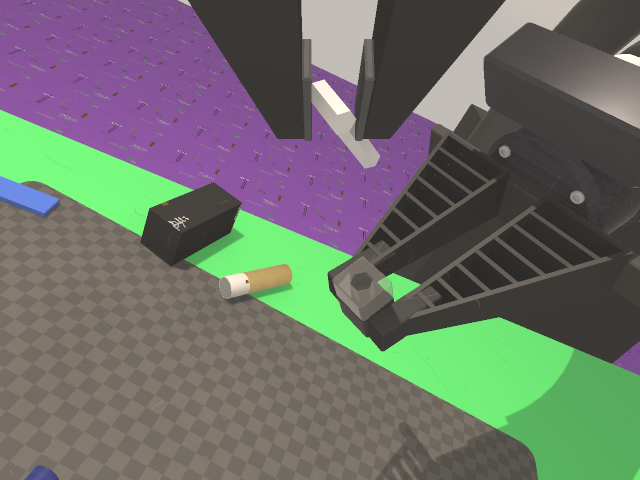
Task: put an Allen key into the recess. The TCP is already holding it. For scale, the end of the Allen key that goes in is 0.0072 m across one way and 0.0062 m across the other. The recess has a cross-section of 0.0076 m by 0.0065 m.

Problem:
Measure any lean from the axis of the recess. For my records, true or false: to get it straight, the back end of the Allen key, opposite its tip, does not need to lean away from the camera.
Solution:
False
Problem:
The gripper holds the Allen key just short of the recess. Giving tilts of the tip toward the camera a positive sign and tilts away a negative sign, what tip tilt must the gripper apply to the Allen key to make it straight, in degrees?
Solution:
+10°
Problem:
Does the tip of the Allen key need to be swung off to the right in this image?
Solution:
No.
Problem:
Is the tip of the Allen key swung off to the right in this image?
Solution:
Yes.
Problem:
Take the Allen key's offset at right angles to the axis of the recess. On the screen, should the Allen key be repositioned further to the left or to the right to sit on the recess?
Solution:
It should be repositioned further to the left.
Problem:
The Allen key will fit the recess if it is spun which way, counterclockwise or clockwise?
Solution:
counterclockwise
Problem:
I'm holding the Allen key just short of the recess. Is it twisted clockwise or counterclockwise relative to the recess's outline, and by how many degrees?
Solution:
Clockwise, 13 degrees.
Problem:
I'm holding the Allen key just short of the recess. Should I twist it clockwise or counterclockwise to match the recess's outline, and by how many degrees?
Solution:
Counterclockwise, 13 degrees.
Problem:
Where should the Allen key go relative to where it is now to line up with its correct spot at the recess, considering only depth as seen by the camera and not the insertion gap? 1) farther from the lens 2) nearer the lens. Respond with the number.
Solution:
2
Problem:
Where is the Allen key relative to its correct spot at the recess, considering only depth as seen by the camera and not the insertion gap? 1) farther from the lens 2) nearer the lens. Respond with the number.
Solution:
1
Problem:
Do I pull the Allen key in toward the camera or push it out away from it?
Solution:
Pull it in toward the camera, 27 mm.
